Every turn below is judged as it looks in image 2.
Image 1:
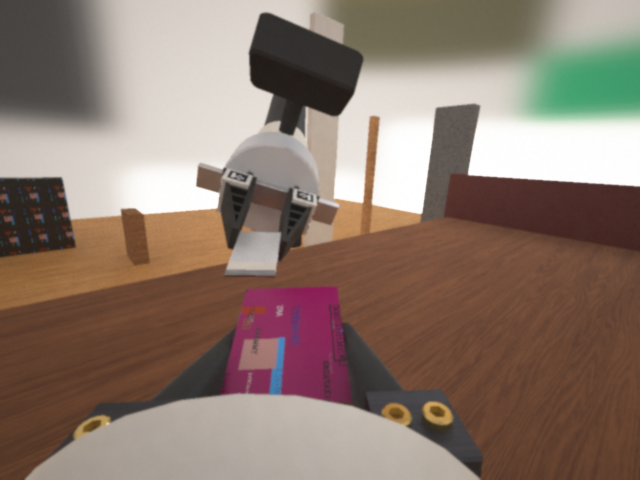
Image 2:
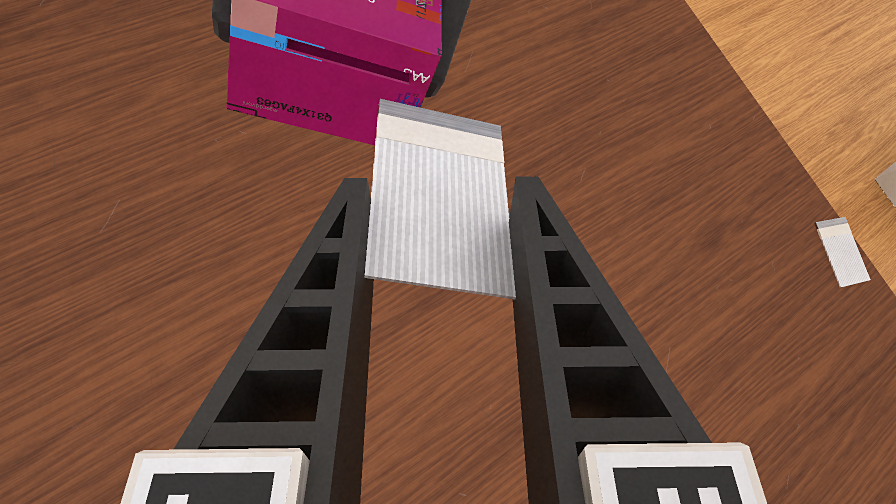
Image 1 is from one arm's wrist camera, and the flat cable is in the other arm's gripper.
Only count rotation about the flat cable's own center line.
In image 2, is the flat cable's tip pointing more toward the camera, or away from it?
away
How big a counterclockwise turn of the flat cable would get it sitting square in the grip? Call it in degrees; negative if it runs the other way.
16
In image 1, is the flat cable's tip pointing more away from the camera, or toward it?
toward
